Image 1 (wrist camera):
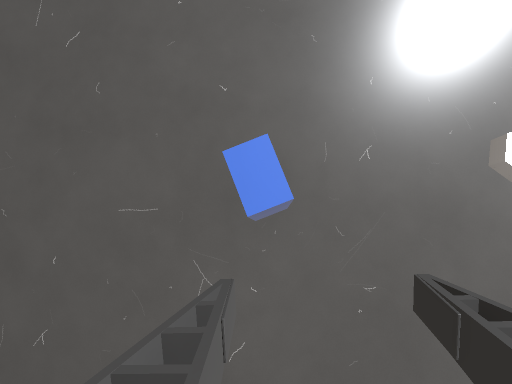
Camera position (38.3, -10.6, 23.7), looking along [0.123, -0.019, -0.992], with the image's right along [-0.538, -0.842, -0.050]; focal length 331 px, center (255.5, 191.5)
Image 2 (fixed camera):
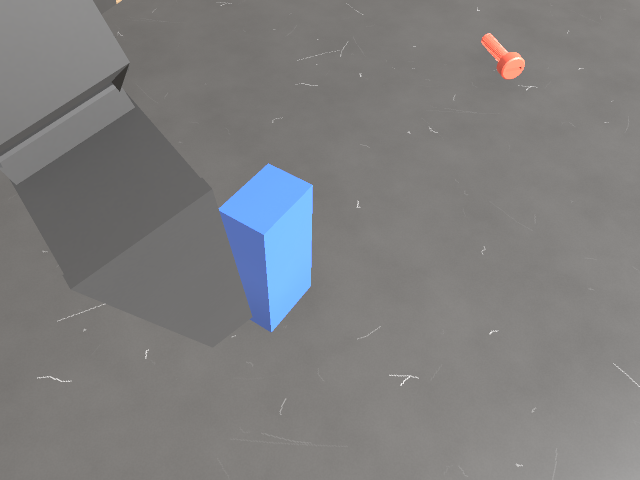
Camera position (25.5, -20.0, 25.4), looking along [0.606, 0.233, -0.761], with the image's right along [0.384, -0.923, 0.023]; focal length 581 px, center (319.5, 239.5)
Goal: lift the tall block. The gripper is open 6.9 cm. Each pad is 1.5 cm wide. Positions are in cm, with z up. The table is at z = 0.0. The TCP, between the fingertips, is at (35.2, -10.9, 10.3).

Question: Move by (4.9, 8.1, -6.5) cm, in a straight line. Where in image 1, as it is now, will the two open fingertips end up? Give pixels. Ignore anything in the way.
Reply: (90, 277) and (204, 274)

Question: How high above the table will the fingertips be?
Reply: 3.8 cm

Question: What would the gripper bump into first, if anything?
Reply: Nothing

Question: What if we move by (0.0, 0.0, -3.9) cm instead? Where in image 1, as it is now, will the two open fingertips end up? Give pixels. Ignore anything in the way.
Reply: (243, 281) and (381, 278)

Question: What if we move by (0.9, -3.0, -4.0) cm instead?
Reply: (283, 234) and (418, 229)

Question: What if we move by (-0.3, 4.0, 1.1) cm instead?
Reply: (142, 369) and (336, 367)

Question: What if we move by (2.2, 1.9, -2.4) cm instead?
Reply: (182, 268) and (328, 264)

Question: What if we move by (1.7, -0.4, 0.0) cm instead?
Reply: (221, 255) and (395, 250)
